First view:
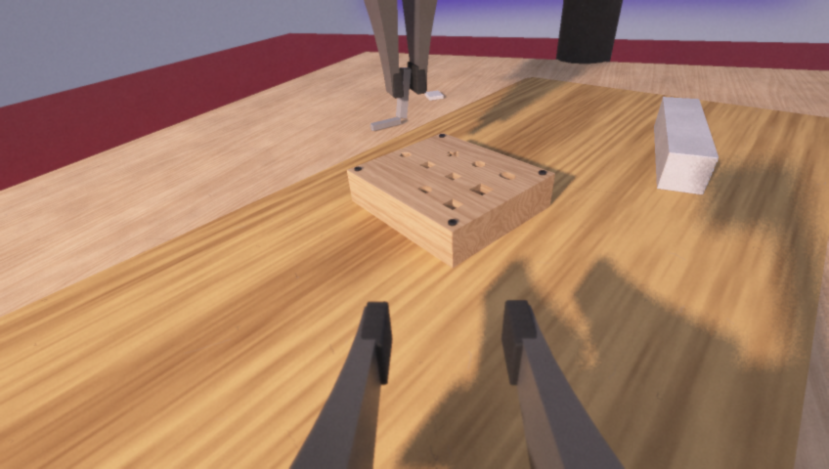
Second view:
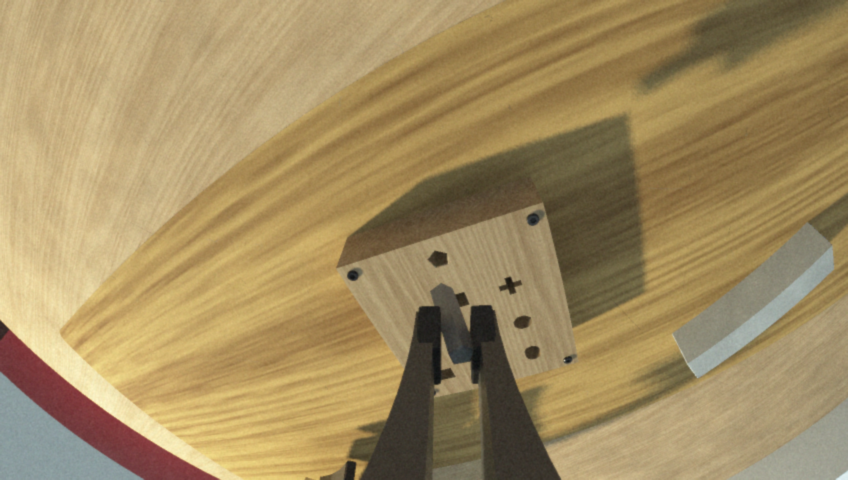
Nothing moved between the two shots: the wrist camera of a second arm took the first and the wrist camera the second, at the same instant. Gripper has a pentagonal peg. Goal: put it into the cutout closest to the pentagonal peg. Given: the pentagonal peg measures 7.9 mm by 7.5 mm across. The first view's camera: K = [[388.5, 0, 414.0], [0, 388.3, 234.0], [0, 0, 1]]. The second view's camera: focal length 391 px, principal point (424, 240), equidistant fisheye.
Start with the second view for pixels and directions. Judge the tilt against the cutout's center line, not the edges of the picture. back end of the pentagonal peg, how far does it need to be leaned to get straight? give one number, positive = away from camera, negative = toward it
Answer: +4.8°
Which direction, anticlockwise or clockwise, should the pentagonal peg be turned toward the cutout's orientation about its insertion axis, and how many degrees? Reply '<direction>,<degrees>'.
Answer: anticlockwise,19.4
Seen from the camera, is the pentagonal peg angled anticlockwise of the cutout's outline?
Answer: No
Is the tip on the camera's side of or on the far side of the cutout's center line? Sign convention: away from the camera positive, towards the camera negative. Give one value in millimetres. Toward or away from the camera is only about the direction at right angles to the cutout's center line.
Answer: -4.6
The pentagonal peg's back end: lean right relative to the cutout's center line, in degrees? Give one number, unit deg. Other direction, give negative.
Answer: 11.2
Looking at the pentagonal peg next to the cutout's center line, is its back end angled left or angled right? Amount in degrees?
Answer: right, 11.2°
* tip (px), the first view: (401, 117)
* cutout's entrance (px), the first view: (405, 154)
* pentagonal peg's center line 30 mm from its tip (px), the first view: (405, 70)
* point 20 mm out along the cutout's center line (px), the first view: (403, 127)
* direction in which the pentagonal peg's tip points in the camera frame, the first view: [-0.10, 0.88, 0.46]
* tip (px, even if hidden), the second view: (441, 291)
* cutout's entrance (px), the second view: (438, 259)
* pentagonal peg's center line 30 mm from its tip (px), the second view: (461, 352)
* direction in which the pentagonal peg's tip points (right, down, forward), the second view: [-0.15, -0.47, 0.87]
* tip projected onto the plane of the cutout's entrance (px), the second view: (441, 249)
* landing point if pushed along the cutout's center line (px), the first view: (404, 152)
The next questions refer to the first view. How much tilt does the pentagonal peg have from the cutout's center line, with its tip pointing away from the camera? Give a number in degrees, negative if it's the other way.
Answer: -7.6
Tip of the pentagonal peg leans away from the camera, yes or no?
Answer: No
